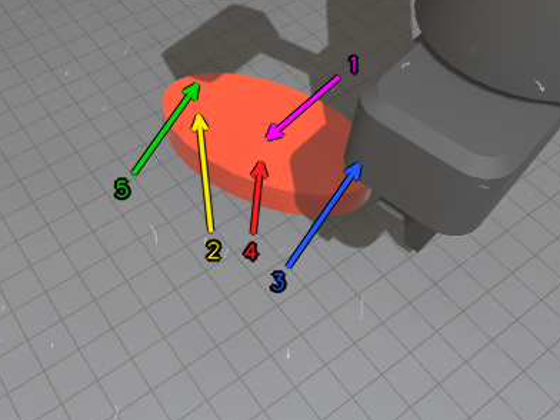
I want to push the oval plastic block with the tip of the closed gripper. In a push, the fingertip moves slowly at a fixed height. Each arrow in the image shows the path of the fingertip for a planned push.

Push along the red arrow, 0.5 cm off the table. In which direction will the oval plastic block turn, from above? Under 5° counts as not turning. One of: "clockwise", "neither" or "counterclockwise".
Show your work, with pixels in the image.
The push goes from [253, 232] to [260, 164].
In the image, it goes mostly up.
The center of mass is at [264, 140]. Projected to the push's height, it's at [264, 146].
The push's line passes through the center of mass.
Pushing up, through the center of mass, slides it with almost no turn.
Answer: neither
